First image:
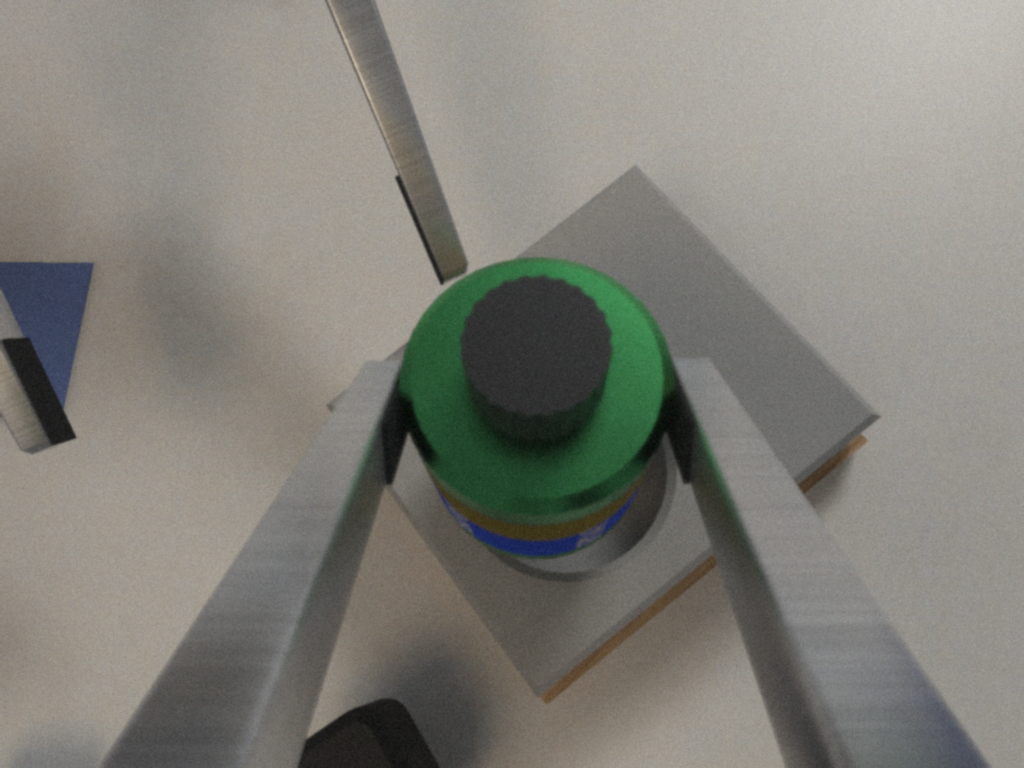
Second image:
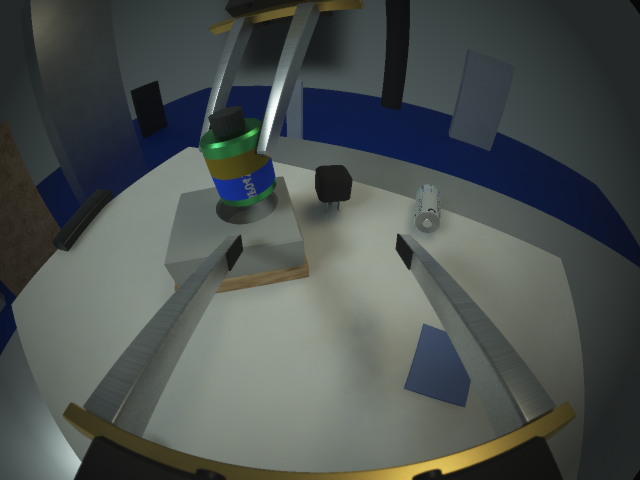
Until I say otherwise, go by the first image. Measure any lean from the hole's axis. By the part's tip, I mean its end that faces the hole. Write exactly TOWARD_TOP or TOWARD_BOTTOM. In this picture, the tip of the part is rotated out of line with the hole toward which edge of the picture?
TOWARD_BOTTOM
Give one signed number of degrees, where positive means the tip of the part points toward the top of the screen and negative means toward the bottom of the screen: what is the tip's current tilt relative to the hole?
-4.8
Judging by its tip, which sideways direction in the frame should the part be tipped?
Right
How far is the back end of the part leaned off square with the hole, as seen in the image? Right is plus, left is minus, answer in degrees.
5.8°
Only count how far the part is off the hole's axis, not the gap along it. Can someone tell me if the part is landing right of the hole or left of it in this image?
It's landing left of it.
